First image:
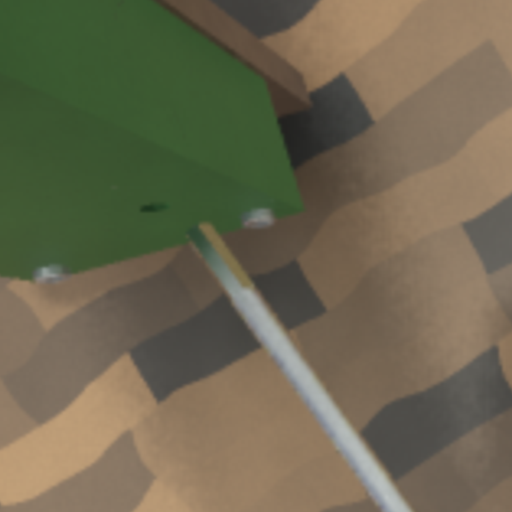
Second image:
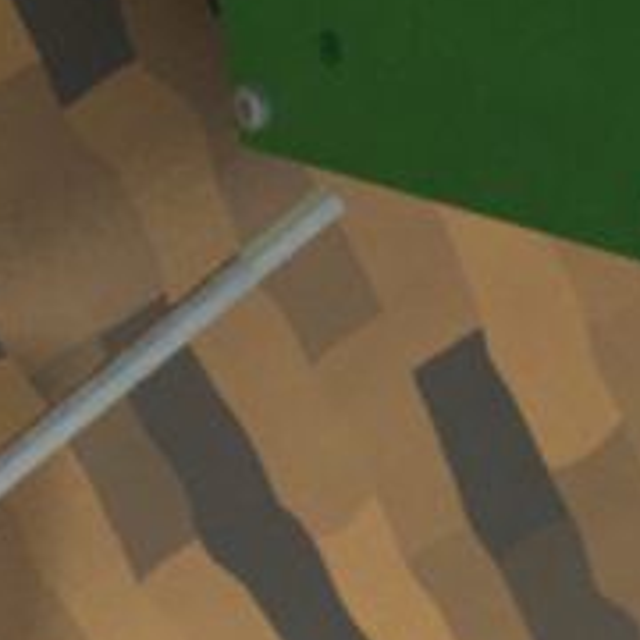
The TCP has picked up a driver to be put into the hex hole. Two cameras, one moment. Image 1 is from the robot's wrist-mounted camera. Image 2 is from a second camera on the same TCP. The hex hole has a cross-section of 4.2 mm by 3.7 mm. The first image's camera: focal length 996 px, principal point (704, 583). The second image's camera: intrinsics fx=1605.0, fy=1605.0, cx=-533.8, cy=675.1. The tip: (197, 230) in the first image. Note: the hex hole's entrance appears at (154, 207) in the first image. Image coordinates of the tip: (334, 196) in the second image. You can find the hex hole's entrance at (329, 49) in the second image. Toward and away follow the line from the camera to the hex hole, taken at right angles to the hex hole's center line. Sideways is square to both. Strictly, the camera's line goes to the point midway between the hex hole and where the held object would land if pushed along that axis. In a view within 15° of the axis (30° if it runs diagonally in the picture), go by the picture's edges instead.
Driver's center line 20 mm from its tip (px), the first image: (291, 361)
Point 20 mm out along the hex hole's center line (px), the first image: (202, 350)
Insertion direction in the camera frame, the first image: [-0.24, -0.95, -0.18]
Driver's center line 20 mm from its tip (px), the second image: (161, 338)
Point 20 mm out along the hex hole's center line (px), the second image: (133, 125)
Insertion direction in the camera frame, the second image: [0.93, -0.35, -0.09]
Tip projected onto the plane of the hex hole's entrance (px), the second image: (412, 166)
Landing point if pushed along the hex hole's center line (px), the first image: (177, 169)
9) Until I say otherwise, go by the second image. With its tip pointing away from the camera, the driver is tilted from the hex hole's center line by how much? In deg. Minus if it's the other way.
-3
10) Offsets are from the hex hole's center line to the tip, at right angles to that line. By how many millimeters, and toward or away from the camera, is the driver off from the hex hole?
8.2 mm toward the camera.
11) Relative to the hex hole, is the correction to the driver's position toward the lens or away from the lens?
Away from the lens
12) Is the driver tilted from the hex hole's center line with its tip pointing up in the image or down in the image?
Up
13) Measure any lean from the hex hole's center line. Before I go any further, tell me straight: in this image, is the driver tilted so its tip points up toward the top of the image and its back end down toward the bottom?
Yes
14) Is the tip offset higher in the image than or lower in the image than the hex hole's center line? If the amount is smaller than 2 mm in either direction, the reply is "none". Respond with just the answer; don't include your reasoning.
Lower
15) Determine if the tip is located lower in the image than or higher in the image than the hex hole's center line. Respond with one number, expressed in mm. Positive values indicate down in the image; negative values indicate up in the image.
13.4
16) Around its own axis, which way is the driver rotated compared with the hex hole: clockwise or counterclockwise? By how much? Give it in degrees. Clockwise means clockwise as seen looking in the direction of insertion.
Can't tell exactly from this view: probably between 20° clockwise and 14° counterclockwise. A closer look or another angle would help.
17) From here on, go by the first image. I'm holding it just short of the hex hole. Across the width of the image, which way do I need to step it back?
To the left.
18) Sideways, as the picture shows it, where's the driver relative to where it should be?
Too far right
